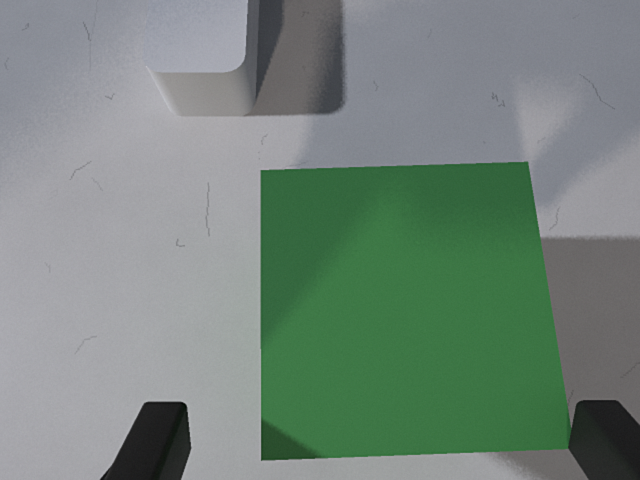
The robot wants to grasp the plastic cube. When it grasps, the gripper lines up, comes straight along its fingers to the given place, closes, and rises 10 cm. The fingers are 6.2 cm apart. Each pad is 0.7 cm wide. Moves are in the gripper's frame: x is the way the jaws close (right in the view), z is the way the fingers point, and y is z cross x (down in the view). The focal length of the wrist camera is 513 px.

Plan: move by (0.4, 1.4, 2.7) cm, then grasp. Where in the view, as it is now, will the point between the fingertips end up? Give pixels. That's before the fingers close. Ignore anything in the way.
(382, 394)

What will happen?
It's held firmly, and lifts cleanly.
